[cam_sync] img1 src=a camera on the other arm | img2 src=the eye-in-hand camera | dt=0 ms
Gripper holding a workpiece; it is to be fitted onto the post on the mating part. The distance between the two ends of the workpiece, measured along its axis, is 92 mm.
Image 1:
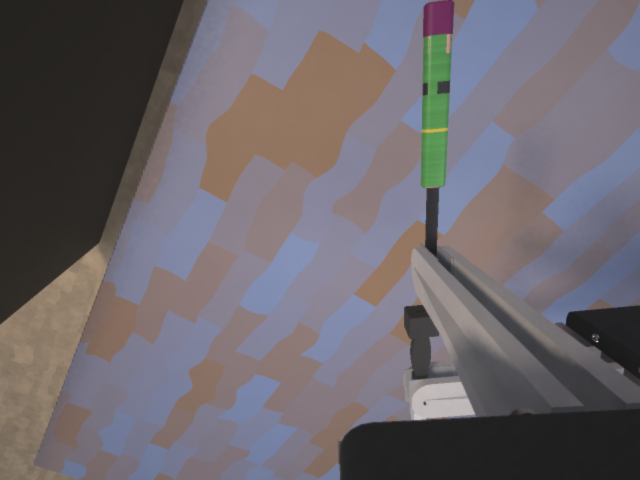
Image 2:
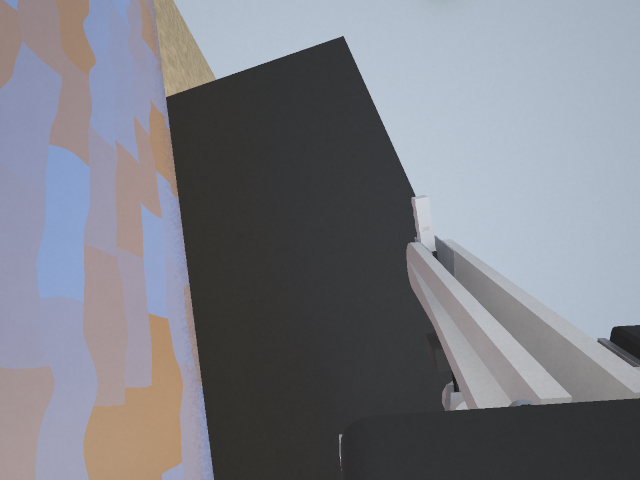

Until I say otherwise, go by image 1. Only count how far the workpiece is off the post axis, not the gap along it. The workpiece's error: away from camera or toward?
Away from the camera.
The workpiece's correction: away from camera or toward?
Toward the camera.
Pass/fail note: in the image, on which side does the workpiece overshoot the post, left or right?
Left
